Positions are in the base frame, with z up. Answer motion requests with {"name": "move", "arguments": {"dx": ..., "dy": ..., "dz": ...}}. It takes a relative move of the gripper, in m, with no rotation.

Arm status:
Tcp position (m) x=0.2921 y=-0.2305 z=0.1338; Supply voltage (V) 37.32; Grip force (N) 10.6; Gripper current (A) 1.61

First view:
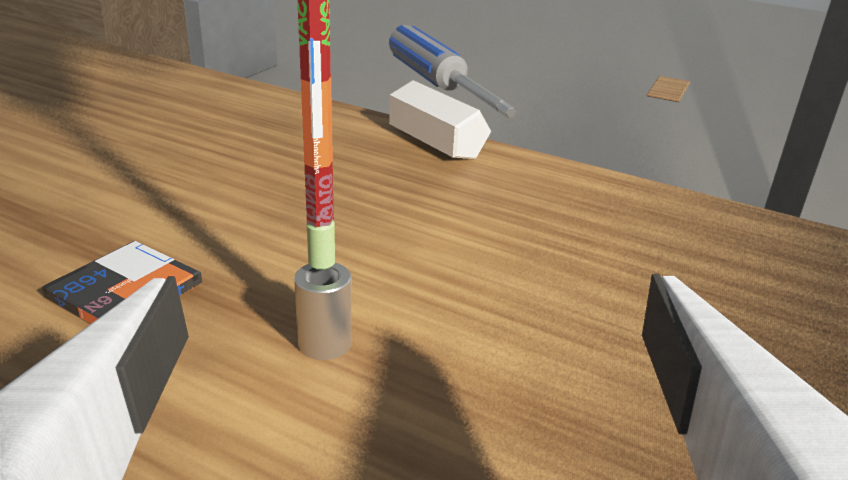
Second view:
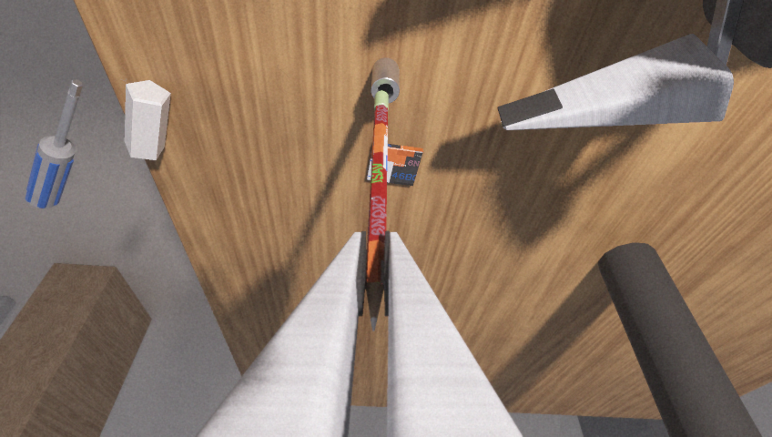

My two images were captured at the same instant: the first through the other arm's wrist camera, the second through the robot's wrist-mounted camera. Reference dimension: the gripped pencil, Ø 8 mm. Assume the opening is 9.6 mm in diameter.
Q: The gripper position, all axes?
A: x=0.2921 y=-0.2305 z=0.1338
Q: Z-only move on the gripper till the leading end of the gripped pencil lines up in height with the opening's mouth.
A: {"name": "move", "arguments": {"dx": 0.0000, "dy": 0.0000, "dz": -0.0023}}
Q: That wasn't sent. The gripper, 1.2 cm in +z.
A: {"name": "move", "arguments": {"dx": 0.0000, "dy": 0.0000, "dz": 0.0120}}
